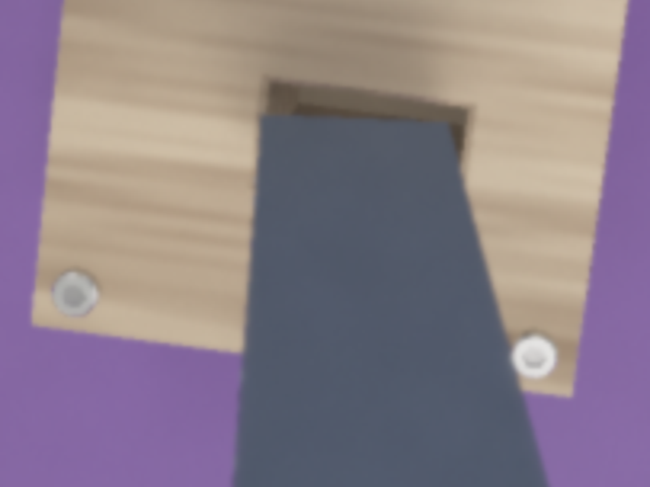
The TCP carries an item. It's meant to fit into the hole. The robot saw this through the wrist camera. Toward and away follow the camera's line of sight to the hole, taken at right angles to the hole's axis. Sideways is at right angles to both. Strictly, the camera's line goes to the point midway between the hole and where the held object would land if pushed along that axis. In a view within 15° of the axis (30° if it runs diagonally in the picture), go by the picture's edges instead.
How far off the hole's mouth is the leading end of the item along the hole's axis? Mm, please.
9 mm
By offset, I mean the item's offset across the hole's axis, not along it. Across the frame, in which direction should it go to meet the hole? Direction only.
right
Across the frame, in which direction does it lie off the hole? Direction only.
left
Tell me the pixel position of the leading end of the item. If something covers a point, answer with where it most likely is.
(351, 154)
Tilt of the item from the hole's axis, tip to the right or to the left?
left
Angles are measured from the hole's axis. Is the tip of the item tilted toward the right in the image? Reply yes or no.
no
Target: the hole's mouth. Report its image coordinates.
(362, 146)
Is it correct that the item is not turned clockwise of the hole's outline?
Yes
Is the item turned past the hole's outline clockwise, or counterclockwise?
counterclockwise
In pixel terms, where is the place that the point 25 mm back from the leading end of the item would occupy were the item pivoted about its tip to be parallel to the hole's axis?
(318, 241)
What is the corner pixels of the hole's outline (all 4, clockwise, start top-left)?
(267, 83), (468, 110), (455, 208), (256, 181)
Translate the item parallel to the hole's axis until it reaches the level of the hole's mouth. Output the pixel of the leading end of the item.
(360, 130)
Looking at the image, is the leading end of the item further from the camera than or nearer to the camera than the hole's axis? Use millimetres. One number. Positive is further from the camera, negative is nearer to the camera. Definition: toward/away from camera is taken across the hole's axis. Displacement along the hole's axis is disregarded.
-2
